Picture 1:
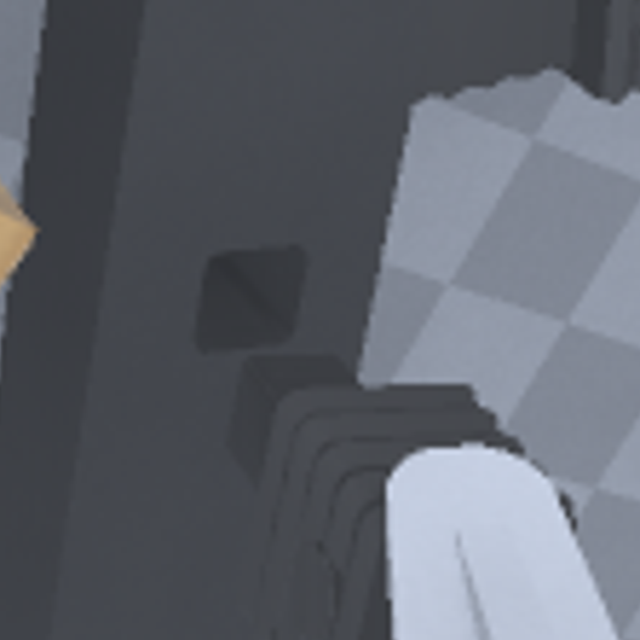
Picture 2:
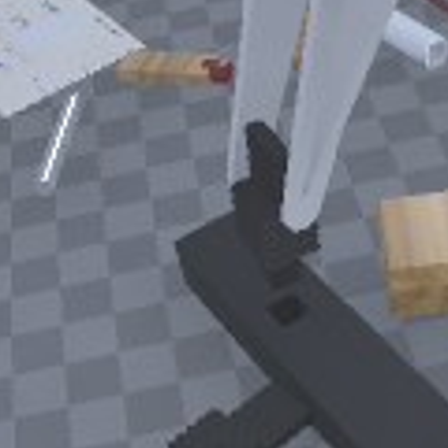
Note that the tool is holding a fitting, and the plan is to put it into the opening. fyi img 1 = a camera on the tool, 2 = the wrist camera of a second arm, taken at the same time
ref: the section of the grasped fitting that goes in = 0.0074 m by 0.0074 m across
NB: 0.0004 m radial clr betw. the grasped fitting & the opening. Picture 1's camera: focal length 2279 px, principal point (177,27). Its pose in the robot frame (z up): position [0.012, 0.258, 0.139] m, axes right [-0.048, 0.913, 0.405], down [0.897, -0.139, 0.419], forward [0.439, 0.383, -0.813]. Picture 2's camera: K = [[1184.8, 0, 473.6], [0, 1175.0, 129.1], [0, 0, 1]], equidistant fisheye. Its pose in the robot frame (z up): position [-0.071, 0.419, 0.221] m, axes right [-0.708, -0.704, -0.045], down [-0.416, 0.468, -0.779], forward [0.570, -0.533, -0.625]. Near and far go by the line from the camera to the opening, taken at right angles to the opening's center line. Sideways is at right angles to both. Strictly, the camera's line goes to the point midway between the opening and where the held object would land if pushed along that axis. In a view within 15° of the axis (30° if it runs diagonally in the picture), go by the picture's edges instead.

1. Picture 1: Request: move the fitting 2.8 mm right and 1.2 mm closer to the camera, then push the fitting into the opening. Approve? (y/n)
No. Swing the fitting's tail end 4° farther from the camera, pivoting on its leading end. Roll it 3° counterclockwise, as seen from its tail end. Then make that move, and push it straight in.

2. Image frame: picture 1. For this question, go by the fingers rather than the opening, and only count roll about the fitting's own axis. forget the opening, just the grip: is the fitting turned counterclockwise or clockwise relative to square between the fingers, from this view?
clockwise

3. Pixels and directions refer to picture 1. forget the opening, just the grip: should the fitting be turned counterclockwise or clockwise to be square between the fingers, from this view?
counterclockwise
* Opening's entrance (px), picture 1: (250,299)
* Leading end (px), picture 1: (280,399)
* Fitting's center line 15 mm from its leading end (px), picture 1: (373,523)
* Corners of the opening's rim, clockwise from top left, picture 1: (207,253), (311,243), (292,343), (189,355)
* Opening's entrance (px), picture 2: (288,309)
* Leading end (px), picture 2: (281,276)
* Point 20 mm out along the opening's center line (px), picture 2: (275,250)
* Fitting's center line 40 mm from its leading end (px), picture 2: (268,145)
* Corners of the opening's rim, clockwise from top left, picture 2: (264,308), (293,291), (312,311), (283,327)
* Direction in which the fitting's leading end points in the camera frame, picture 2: [-0.03, 0.78, 0.62]
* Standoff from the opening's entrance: 8.5 mm
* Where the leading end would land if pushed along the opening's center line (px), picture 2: (287,300)
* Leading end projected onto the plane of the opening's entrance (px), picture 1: (228,333)

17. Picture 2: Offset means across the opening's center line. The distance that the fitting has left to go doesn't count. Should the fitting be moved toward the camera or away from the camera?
toward the camera

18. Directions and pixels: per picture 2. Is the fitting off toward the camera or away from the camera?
away from the camera

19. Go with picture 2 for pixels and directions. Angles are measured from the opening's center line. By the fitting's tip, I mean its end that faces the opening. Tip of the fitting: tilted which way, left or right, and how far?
4° to the left

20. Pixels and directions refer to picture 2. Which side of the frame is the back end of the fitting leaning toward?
Right
